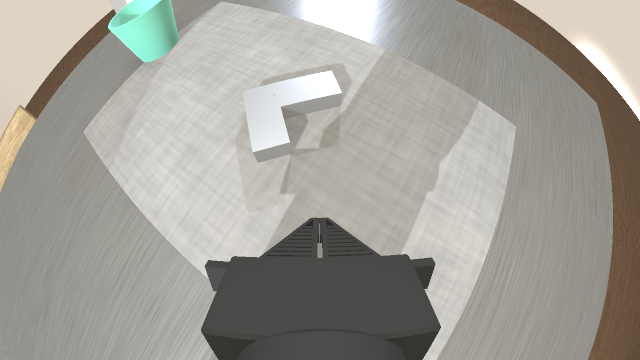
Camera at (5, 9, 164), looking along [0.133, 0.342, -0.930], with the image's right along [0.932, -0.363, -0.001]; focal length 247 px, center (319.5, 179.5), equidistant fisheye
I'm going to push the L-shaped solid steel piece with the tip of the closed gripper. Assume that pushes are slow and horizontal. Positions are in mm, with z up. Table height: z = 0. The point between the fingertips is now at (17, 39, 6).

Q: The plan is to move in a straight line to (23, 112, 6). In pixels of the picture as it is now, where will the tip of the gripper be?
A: (291, 129)

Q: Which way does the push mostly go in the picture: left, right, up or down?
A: up

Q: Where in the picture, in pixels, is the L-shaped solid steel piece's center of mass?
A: (285, 108)

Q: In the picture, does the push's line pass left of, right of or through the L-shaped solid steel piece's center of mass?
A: Through it

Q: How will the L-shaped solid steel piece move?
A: It slides along with almost no turn.
